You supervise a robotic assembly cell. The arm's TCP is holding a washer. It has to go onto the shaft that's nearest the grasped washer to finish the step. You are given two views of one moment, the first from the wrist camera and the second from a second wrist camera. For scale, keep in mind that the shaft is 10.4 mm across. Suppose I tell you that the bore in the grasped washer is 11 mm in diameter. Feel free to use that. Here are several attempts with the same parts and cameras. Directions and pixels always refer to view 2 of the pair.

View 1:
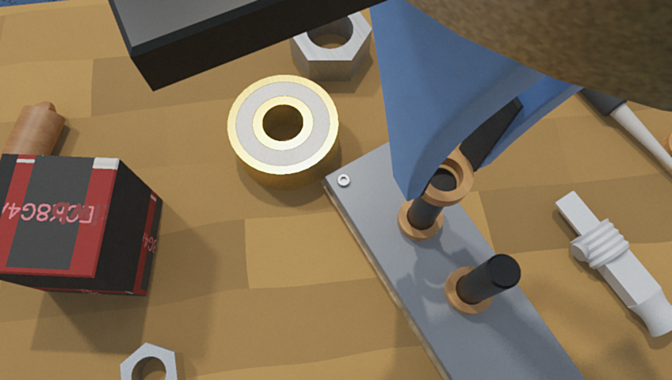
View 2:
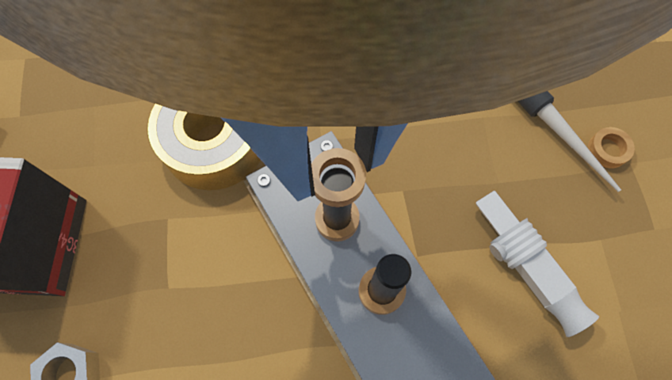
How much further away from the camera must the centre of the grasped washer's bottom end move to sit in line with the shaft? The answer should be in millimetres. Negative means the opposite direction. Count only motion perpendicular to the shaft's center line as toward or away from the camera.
0

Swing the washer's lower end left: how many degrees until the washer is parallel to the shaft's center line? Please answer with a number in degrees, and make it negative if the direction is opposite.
0
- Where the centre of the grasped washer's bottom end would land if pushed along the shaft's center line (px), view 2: (337, 181)
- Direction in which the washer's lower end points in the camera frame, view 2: [0.00, 0.34, 0.94]
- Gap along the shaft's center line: 1 mm

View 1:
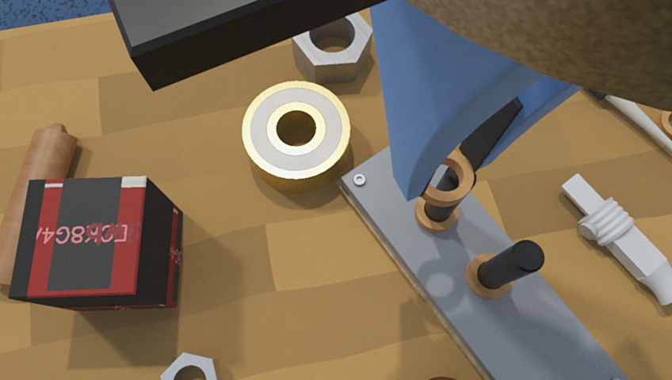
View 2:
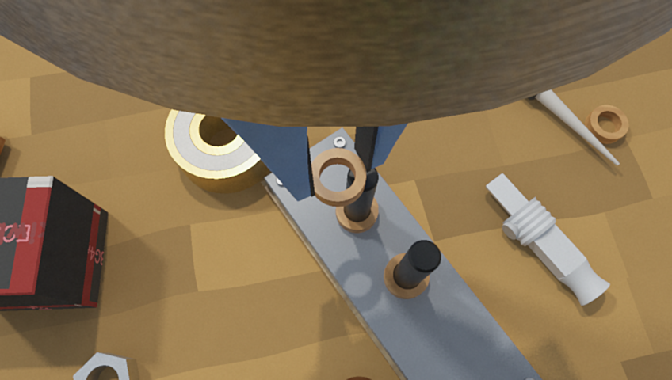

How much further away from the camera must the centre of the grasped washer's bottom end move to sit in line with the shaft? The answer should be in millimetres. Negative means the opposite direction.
5

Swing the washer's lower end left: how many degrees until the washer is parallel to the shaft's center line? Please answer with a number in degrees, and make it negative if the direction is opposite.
1
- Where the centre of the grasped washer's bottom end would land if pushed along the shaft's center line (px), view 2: (337, 188)
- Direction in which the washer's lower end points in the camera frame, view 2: [0.00, 0.34, 0.94]
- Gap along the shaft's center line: 7 mm

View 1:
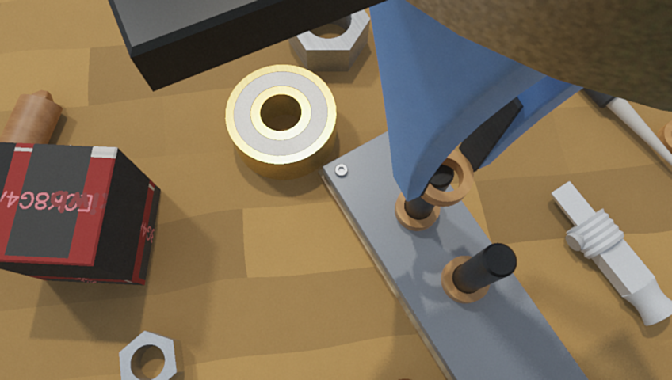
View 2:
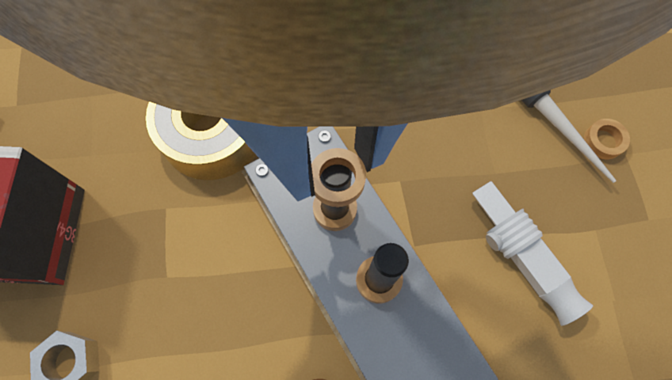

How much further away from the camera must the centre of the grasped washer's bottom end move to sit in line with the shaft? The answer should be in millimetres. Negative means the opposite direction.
3

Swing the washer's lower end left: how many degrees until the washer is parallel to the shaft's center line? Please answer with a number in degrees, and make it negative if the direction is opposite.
0
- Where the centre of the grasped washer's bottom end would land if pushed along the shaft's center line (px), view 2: (337, 181)
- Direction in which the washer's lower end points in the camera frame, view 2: [-0.01, 0.32, 0.95]
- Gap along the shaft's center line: 1 mm
